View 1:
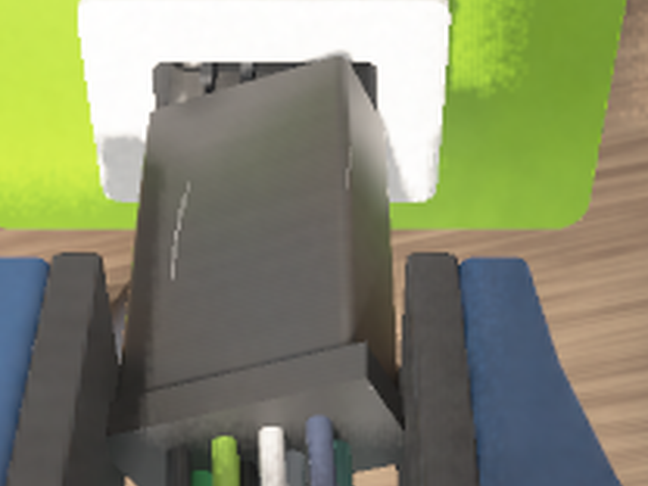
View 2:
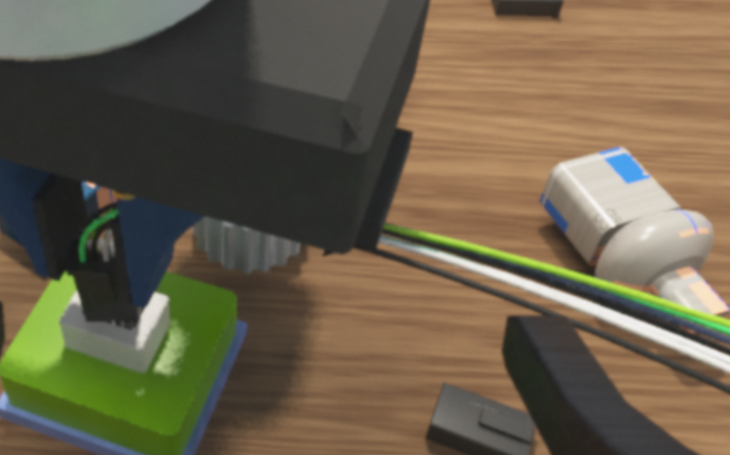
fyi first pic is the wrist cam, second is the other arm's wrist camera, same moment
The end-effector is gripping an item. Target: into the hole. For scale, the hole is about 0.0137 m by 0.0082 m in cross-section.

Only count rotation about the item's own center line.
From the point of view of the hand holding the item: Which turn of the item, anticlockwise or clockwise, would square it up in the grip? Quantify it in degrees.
22 degrees clockwise

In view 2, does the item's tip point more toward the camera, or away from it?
Away
